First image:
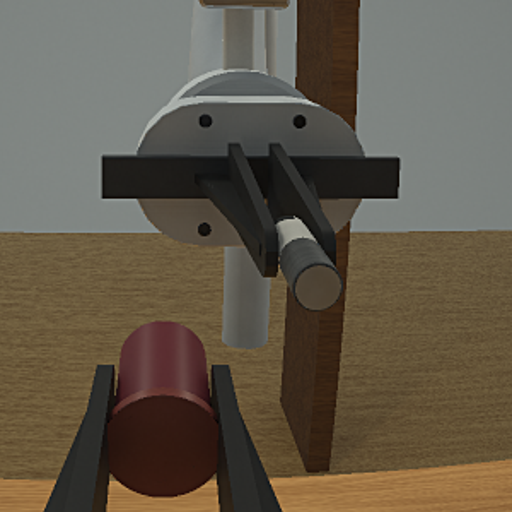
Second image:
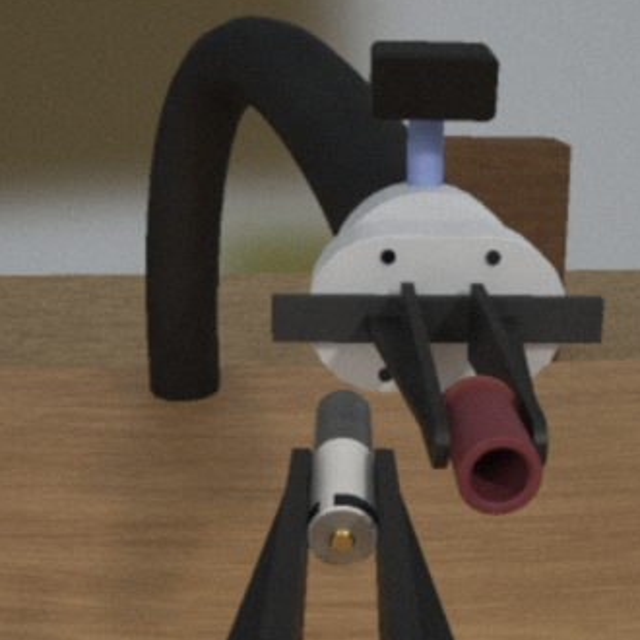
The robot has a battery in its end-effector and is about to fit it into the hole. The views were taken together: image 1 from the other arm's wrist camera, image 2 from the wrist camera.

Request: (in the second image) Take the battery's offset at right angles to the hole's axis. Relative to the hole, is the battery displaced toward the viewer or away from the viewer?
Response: Toward the viewer
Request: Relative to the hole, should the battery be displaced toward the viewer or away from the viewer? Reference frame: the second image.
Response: Away from the viewer
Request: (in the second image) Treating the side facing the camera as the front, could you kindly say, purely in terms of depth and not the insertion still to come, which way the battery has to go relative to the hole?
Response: Toward the back
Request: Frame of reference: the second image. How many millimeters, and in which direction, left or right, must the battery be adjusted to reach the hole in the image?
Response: 27.3 mm, right
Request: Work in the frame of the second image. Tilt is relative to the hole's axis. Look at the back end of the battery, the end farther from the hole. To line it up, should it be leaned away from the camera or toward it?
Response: Toward it
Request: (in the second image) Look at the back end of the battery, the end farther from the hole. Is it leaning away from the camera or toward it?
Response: Away
